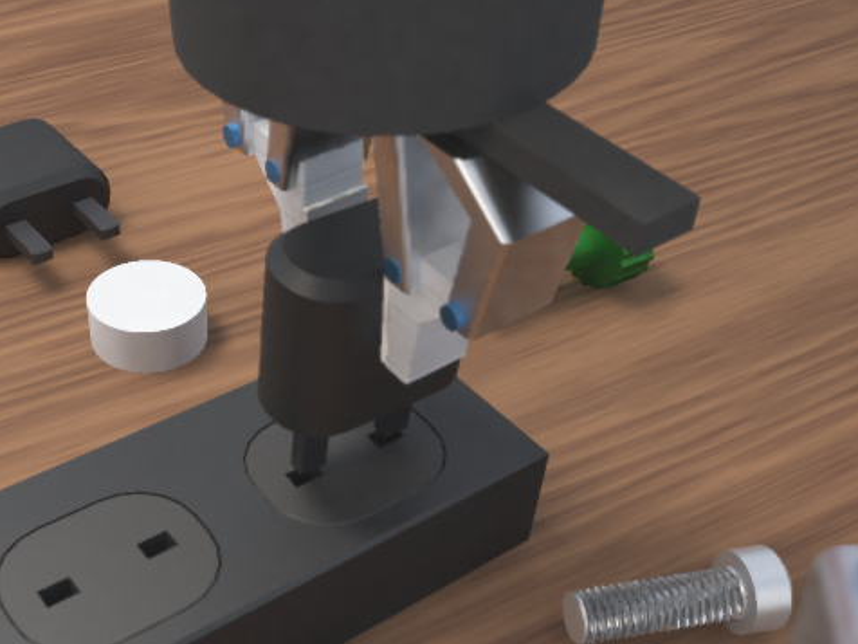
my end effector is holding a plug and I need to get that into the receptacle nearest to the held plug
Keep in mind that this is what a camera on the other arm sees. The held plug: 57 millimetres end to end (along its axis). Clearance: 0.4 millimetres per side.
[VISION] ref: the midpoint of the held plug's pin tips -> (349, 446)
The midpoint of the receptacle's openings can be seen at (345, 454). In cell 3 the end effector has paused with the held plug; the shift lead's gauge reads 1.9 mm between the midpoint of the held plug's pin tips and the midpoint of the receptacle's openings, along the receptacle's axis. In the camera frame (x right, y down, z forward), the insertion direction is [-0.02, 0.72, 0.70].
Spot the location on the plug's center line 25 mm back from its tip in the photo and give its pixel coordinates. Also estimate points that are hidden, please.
(362, 360)
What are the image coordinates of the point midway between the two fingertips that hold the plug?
(372, 313)
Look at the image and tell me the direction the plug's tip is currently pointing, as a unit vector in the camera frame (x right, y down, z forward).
[-0.06, 0.69, 0.72]
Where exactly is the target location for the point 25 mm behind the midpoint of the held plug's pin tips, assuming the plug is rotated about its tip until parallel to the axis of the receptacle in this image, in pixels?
(356, 357)
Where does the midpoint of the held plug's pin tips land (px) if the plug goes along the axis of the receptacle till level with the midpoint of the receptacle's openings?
(349, 453)
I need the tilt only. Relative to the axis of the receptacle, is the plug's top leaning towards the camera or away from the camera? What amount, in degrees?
2.0° towards
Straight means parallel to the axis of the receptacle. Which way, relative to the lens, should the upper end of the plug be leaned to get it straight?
Away from the lens
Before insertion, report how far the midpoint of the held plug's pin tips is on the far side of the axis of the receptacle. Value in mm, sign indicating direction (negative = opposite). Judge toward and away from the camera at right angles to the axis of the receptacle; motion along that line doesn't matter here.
+0.5
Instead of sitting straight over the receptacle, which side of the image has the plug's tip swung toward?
Left
